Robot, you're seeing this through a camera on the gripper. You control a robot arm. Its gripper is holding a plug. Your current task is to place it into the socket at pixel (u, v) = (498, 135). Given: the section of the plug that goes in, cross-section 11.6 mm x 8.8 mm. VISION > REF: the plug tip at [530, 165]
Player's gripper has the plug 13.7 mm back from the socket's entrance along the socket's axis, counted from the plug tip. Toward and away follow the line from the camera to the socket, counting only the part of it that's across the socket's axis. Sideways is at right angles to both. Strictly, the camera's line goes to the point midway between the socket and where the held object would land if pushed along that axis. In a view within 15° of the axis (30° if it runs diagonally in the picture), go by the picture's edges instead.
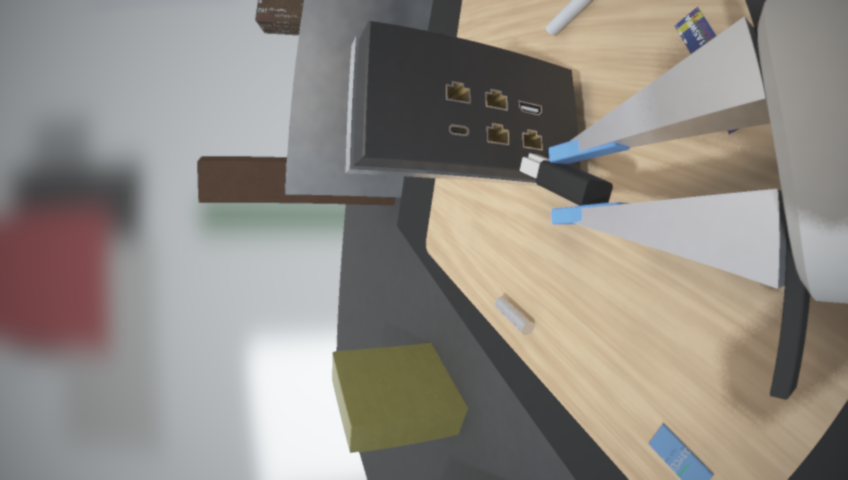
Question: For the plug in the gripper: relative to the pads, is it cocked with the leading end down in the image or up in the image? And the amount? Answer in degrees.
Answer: Up, 23.9°

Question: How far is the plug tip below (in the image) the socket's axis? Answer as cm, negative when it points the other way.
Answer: 1.9

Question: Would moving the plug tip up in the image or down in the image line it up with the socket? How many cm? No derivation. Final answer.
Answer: Up, 1.9 cm

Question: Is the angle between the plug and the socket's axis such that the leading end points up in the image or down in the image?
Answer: Up

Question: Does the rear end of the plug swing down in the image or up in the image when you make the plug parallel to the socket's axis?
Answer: Up

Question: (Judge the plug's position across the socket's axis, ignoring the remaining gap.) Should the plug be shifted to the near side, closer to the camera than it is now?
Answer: Yes

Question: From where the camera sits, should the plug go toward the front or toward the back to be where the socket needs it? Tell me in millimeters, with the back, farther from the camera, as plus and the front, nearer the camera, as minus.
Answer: -2 mm
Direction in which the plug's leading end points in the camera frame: [-0.38, -0.40, 0.83]
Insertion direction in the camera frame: [-0.37, 0.00, 0.93]
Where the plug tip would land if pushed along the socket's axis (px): [514, 169]
